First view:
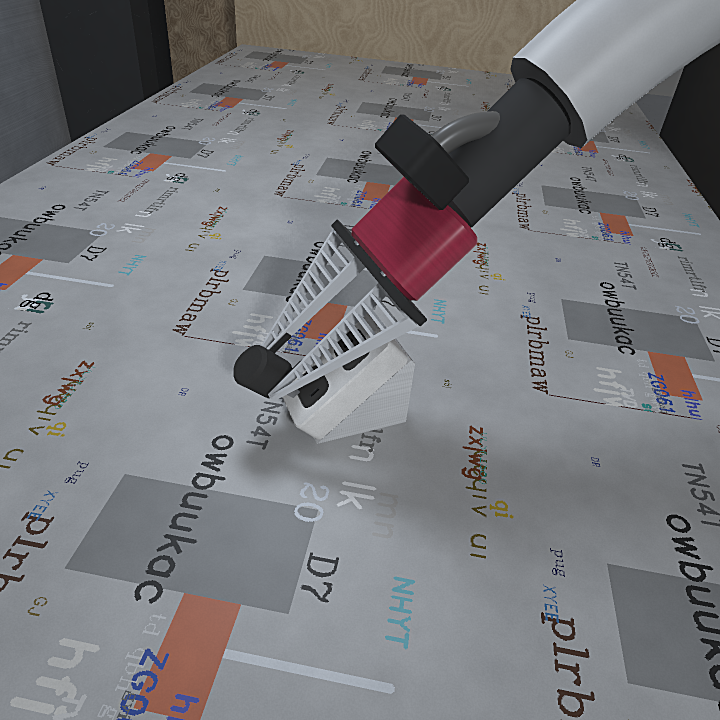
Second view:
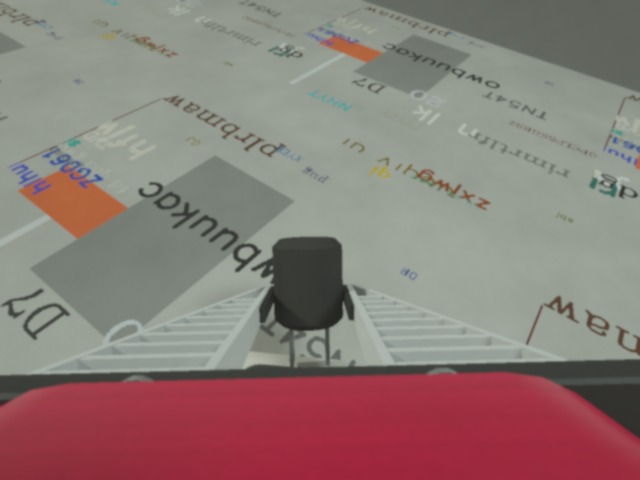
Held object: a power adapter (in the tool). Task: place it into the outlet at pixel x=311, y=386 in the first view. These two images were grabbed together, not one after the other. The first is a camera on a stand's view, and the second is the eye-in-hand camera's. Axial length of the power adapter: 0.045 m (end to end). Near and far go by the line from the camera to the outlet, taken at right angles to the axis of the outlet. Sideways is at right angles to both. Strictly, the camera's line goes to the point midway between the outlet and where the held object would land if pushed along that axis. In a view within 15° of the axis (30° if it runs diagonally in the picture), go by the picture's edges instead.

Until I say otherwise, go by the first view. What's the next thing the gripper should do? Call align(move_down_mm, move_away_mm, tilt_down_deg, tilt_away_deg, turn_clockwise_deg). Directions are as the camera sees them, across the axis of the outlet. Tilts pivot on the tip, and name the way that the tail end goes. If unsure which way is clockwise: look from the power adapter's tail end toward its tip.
align(-7.8, -11.6, -4, 6, 0)
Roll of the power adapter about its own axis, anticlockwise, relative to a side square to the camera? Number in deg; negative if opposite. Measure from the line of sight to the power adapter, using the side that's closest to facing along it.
-24.1
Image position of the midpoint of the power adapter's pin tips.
(293, 388)
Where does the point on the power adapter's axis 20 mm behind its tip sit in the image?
(273, 377)
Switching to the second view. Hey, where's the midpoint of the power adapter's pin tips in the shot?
(310, 363)
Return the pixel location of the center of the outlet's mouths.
(284, 380)
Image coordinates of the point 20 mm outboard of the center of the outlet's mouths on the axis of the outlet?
(289, 322)
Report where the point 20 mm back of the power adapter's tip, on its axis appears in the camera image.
(308, 308)
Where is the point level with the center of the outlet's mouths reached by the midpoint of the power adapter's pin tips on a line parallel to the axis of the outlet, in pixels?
(309, 368)
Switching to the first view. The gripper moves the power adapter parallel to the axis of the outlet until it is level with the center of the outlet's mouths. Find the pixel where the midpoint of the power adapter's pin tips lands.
(295, 389)
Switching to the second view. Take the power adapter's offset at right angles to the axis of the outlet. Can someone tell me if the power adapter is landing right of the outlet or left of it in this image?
It's landing right of it.
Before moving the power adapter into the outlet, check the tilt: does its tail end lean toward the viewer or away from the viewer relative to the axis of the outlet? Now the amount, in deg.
1.7° away
